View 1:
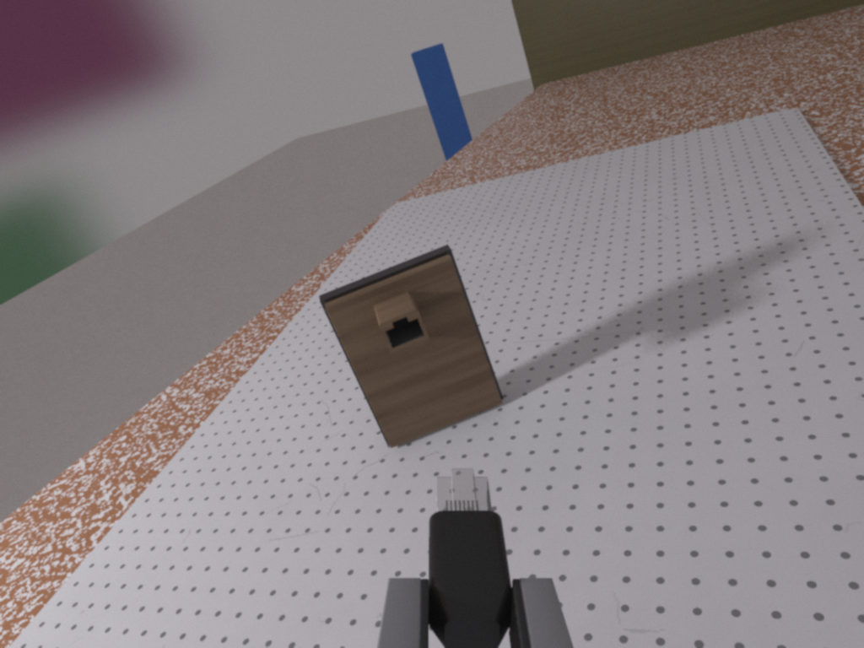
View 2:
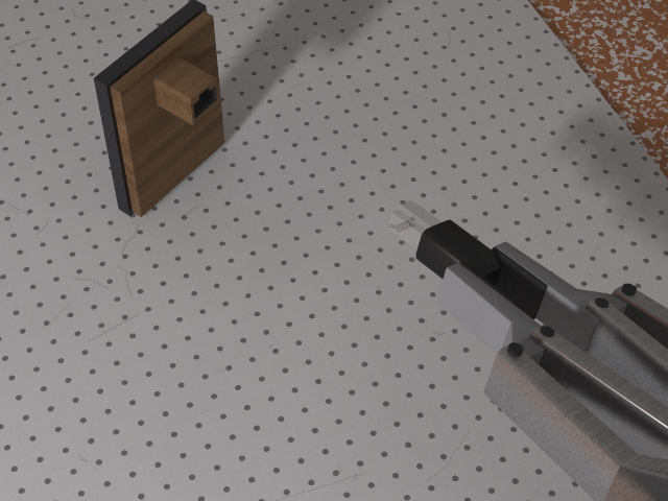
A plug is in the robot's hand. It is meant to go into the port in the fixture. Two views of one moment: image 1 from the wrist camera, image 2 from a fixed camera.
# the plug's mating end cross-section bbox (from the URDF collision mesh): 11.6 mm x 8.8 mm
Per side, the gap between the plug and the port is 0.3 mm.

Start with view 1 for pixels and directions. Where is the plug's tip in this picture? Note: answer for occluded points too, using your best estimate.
x=461, y=487
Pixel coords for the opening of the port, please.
x=404, y=333
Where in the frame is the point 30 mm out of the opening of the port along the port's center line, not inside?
x=418, y=373
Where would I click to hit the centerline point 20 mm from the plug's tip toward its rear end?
x=466, y=550
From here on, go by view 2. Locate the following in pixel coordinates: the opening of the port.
x=205, y=102
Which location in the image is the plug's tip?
x=401, y=214
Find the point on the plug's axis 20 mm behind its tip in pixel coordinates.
x=443, y=246
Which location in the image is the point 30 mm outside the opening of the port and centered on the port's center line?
x=269, y=140
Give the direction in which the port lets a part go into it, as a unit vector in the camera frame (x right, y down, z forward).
[-0.79, -0.48, 0.38]
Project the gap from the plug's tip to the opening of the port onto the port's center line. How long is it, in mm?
86.8 mm
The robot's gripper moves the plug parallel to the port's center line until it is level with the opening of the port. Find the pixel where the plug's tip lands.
x=206, y=101
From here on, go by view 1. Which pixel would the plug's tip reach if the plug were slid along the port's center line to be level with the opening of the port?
x=406, y=332
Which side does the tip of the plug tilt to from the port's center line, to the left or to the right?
Right
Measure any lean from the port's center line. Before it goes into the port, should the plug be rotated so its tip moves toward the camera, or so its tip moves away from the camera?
It should be rotated so its tip moves toward the camera.
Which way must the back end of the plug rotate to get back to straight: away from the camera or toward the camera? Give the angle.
Away from the camera, 3°
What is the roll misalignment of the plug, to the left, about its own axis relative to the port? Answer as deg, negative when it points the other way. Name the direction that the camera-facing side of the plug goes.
-19
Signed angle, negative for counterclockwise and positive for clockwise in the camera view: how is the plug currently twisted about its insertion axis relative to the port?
19°
